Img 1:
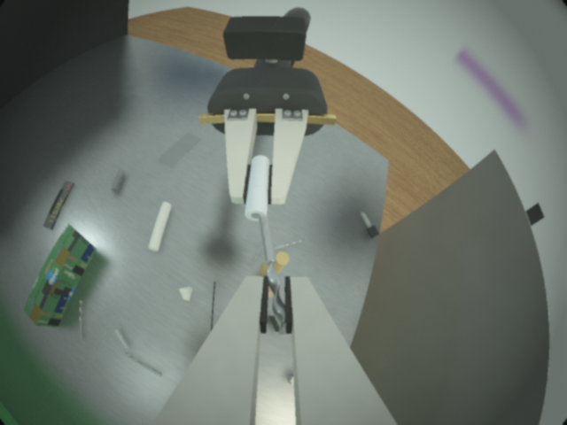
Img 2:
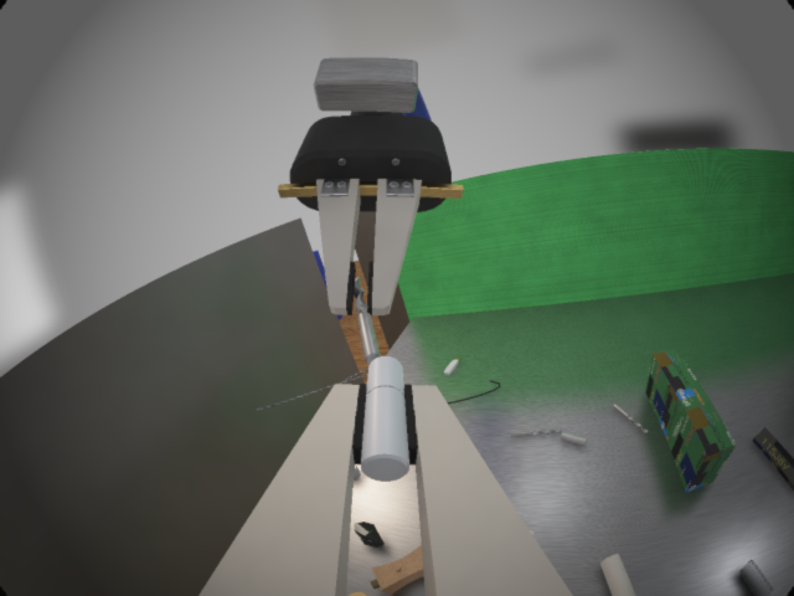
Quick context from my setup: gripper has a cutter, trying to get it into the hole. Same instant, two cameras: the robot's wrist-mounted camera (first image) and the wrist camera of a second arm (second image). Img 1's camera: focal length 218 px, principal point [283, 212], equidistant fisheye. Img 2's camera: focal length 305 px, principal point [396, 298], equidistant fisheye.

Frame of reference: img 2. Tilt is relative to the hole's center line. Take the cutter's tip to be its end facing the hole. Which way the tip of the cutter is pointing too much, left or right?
It points too much to the right.

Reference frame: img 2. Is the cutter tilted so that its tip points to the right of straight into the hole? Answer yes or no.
yes

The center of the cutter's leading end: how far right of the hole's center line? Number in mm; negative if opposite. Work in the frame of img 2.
-4.7

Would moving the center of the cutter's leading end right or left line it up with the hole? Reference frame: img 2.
Right

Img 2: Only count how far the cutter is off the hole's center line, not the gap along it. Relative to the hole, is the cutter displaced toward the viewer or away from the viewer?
Toward the viewer

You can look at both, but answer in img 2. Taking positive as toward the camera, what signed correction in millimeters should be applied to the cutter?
-1.8 mm

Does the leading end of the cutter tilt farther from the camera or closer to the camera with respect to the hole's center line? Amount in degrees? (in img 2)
Farther, 8°

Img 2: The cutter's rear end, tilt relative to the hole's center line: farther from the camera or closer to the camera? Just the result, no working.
Closer
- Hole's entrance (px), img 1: [255, 215]
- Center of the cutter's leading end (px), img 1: [263, 218]
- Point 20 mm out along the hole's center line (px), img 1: [253, 247]
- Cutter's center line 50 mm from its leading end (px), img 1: [278, 305]
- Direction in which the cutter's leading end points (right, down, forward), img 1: [-0.18, -0.74, 0.65]
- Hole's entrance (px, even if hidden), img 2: [385, 369]
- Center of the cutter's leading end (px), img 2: [373, 360]
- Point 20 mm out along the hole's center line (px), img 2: [385, 341]
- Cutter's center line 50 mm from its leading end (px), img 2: [359, 292]
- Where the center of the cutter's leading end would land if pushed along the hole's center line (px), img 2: [373, 365]
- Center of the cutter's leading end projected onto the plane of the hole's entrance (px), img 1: [263, 214]
